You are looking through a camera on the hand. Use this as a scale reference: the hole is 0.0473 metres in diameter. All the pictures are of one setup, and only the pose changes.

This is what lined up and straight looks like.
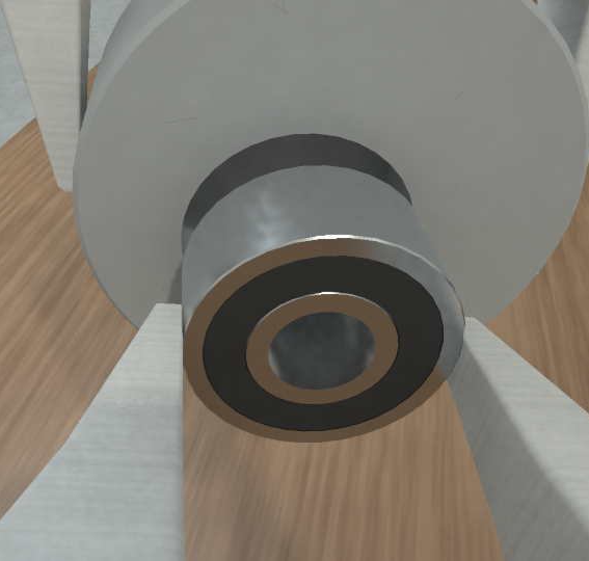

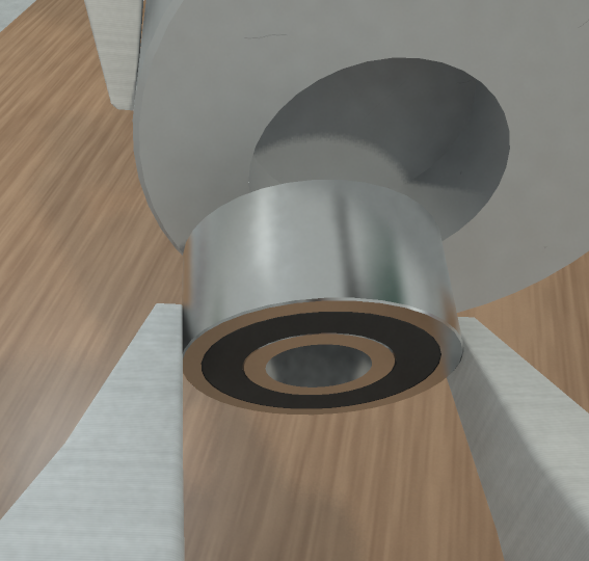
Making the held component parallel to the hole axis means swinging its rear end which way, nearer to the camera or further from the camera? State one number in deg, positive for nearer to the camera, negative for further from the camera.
12
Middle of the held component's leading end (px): [308, 259]
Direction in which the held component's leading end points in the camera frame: [0.02, -0.85, 0.52]

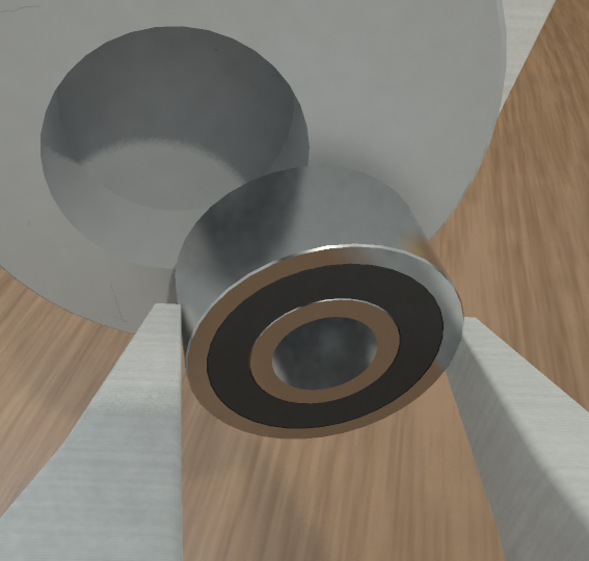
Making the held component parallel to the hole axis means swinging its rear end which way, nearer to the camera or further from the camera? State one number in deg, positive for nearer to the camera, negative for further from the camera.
4
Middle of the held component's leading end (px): [297, 271]
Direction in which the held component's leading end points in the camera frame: [-0.09, -0.65, 0.75]

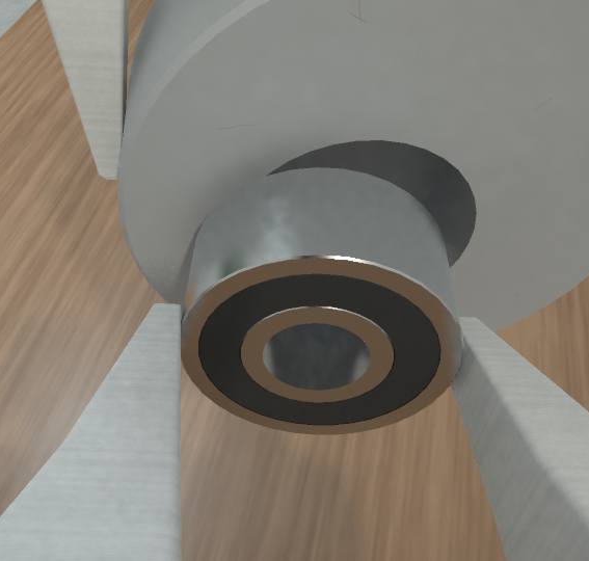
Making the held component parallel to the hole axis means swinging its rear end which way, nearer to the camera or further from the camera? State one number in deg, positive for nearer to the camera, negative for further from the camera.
-5
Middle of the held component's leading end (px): [315, 268]
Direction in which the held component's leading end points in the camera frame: [0.13, -0.70, 0.70]

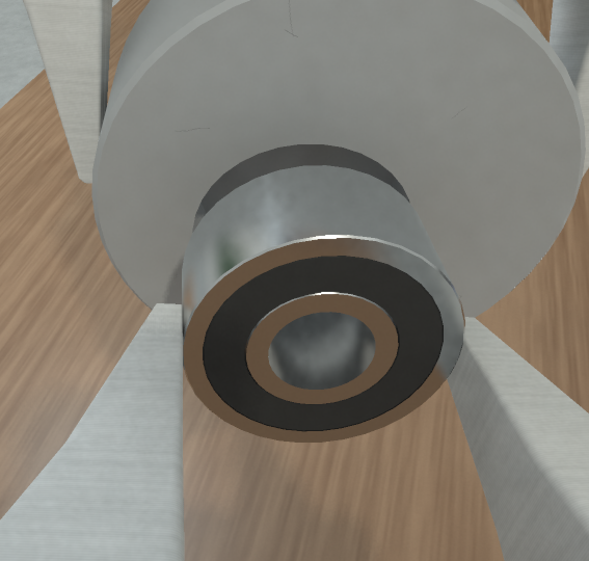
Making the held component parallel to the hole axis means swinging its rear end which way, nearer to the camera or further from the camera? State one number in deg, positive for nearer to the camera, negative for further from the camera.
-5
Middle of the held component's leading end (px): [304, 274]
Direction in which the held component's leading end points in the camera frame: [0.00, -0.61, 0.80]

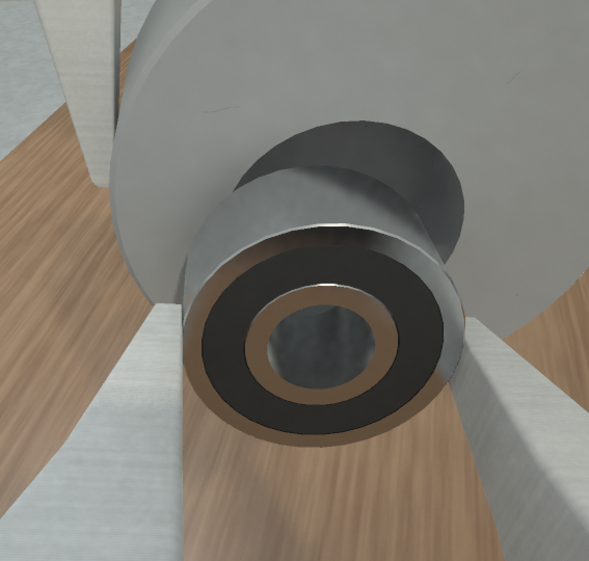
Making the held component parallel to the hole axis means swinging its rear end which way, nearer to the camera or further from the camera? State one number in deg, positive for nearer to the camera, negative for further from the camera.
-5
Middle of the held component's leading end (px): [306, 278]
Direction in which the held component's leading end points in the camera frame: [0.04, -0.54, 0.84]

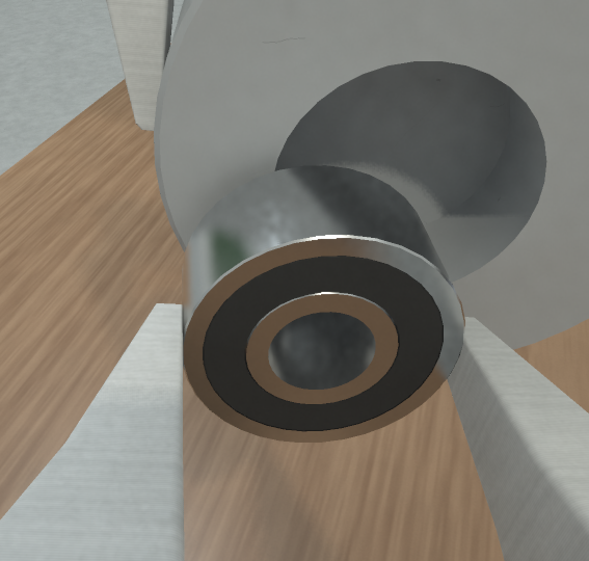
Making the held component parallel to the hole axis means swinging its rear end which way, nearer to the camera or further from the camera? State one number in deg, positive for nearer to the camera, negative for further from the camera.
2
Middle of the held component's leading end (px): [304, 274]
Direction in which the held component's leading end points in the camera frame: [0.00, -0.61, 0.80]

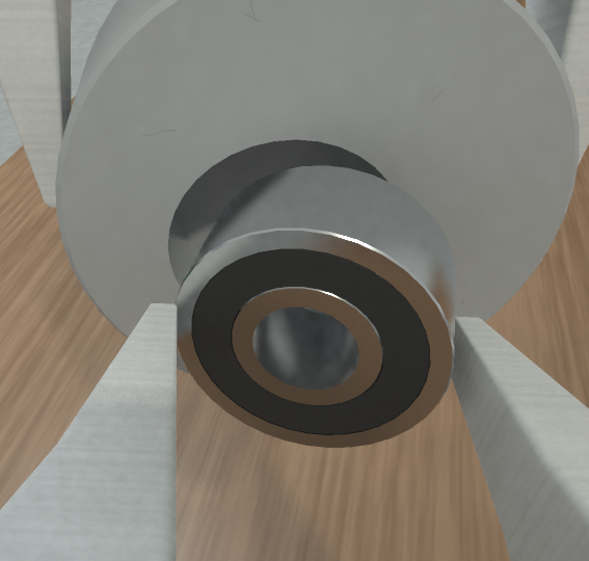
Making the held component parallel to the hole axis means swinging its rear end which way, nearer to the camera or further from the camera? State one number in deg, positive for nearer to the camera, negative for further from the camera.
-7
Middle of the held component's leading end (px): [325, 277]
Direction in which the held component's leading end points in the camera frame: [0.31, -0.56, 0.77]
